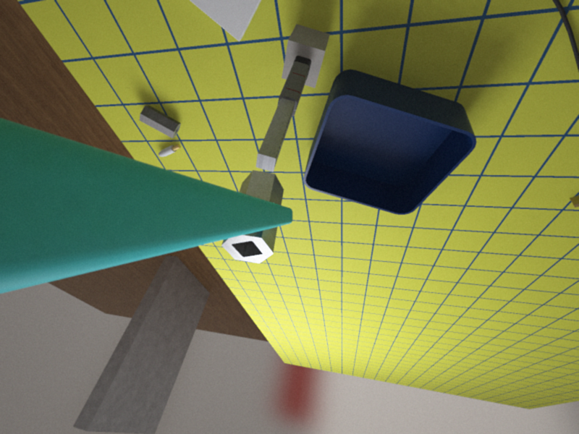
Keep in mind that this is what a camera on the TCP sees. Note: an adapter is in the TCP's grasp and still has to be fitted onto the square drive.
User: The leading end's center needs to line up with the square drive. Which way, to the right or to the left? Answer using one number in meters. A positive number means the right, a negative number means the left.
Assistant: -0.0027
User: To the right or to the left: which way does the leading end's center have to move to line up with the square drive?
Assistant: Left
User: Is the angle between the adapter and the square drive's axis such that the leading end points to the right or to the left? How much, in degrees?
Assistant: 4° left
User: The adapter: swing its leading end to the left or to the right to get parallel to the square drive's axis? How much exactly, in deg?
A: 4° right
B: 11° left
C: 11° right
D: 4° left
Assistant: A
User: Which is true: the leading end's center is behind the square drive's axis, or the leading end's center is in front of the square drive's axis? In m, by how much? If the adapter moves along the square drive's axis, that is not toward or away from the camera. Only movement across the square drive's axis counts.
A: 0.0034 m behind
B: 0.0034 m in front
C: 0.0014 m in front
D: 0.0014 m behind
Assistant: A
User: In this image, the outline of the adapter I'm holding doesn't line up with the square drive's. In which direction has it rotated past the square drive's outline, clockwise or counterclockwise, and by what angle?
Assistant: Counterclockwise, 34°.
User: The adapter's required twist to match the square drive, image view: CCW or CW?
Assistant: CW
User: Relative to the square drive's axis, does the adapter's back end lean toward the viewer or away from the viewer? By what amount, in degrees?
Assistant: 5° toward
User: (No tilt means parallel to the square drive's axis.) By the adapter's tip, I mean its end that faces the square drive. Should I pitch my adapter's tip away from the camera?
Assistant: No.
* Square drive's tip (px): (265, 162)
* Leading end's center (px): (263, 185)
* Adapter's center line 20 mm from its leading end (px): (255, 215)
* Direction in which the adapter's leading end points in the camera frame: [0.10, -0.75, 0.66]
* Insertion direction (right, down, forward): [0.19, -0.77, 0.61]
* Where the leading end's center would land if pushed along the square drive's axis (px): (269, 169)
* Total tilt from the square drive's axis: 6°
